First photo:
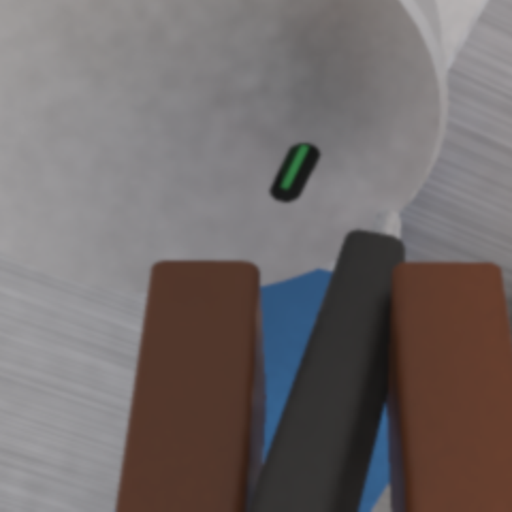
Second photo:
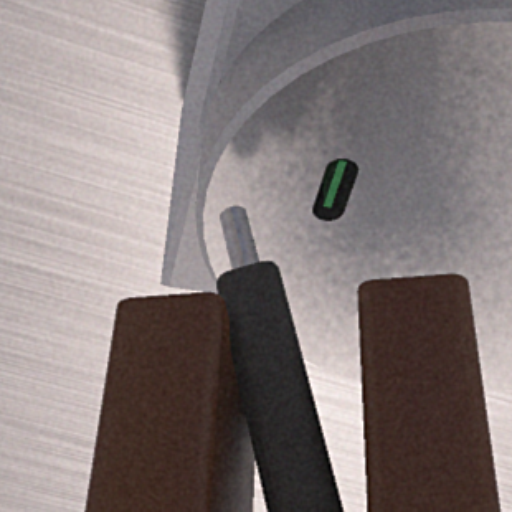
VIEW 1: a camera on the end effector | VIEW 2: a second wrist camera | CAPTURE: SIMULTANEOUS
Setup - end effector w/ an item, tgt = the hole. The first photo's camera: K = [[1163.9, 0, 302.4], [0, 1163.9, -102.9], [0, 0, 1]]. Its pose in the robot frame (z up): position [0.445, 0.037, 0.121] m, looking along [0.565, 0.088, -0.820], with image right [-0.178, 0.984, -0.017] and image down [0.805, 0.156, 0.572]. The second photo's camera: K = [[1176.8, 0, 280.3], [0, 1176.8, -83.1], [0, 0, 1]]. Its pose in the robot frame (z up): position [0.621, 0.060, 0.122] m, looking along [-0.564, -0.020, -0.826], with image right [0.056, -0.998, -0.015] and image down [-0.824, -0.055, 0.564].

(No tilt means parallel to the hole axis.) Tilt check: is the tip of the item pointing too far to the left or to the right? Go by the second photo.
left

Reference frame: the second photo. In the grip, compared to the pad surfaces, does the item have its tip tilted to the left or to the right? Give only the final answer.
left

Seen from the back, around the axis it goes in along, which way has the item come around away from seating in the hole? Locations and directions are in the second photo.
Counterclockwise

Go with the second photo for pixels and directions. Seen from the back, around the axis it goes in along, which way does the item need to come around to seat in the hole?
Clockwise

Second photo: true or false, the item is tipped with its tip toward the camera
true

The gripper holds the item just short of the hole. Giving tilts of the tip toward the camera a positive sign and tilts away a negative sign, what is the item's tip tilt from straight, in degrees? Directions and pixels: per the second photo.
+13.7°

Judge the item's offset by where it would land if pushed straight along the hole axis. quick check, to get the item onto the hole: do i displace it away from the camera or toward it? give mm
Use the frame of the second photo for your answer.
away from the camera, 1.8 mm

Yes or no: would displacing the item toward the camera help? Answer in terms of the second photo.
No
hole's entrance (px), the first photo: [294, 173]
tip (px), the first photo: [387, 245]
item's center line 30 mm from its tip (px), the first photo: [314, 487]
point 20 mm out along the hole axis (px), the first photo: [289, 350]
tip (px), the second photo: [236, 225]
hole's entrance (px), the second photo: [335, 190]
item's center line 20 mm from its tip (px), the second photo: [289, 441]
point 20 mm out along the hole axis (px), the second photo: [340, 368]
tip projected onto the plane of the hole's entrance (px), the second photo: [239, 175]
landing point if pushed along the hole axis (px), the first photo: [384, 194]
